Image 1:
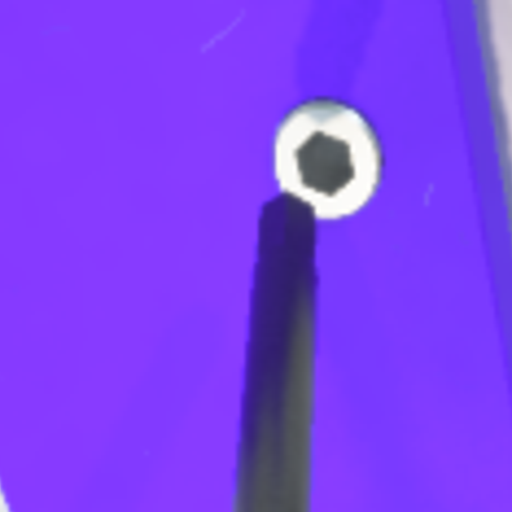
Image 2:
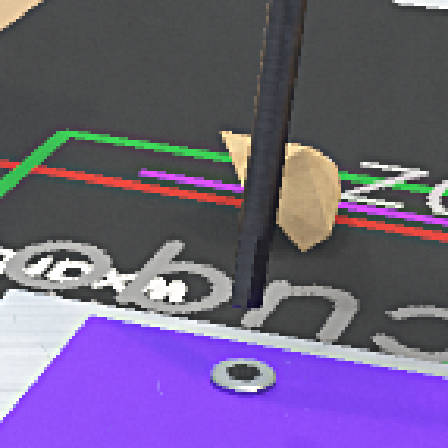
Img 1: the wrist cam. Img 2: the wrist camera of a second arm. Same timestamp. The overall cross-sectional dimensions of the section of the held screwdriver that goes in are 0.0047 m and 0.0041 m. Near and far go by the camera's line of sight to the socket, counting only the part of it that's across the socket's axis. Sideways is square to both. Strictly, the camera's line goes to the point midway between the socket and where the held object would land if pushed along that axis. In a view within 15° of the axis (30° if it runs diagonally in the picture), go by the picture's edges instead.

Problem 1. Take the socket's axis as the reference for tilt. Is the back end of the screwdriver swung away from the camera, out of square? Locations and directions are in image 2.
Yes
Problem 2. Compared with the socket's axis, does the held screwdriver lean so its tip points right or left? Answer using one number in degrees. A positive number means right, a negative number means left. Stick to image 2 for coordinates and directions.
-4
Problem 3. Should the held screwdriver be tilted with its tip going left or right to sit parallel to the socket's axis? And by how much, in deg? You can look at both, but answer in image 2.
right, 4 degrees
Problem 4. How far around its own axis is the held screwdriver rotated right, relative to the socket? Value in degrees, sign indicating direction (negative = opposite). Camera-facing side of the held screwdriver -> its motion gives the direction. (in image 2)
-13
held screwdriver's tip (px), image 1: [288, 220]
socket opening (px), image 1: [324, 164]
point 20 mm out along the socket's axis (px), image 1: [267, 278]
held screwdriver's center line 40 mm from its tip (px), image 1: [272, 488]
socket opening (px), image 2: [243, 372]
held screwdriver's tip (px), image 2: [246, 305]
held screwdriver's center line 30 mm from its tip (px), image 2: [277, 79]
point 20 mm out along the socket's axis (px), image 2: [252, 237]
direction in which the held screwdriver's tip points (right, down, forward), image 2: [-0.07, 0.91, 0.40]
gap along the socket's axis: 10.4 mm
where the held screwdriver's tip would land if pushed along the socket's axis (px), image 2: [241, 374]
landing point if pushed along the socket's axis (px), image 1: [317, 164]
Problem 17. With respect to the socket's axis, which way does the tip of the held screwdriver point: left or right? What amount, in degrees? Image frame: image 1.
left, 9 degrees
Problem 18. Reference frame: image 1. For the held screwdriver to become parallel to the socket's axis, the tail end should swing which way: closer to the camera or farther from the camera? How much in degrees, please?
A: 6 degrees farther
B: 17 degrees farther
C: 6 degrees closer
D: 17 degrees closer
A
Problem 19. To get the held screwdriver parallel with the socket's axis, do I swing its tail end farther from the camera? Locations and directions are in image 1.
yes
